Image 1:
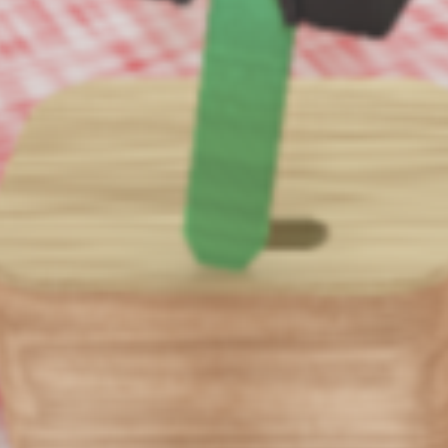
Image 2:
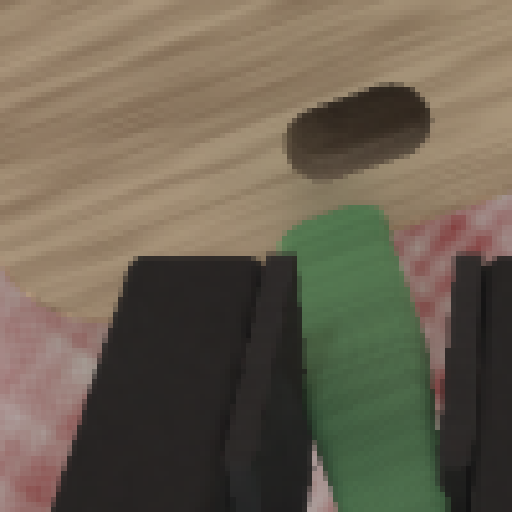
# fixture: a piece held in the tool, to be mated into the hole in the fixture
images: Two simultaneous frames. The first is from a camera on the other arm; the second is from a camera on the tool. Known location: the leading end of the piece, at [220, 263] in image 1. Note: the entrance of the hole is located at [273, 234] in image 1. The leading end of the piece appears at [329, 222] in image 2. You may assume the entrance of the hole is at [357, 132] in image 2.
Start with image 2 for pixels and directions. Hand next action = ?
Tilt the piece's rear end 8° left and 7° away from the camera, pivoting on its leading end. Turn it 2° counterclockwise, as seen from its rear end. Shift the piece 9 mm toward the camera. Then slide it straight in.
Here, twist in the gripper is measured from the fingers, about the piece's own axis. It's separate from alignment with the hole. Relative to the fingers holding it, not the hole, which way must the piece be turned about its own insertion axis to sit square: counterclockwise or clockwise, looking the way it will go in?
Clockwise
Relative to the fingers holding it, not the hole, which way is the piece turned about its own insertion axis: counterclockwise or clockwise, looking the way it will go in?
Counterclockwise
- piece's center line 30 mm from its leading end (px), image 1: [247, 59]
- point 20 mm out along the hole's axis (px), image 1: [262, 101]
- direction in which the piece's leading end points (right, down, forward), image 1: [-0.14, 0.83, 0.54]
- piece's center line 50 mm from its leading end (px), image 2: [371, 407]
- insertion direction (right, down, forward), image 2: [0.00, -0.30, 0.95]
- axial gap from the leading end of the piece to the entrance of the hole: 1 mm
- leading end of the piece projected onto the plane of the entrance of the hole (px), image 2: [330, 219]
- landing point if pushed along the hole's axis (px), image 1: [221, 268]
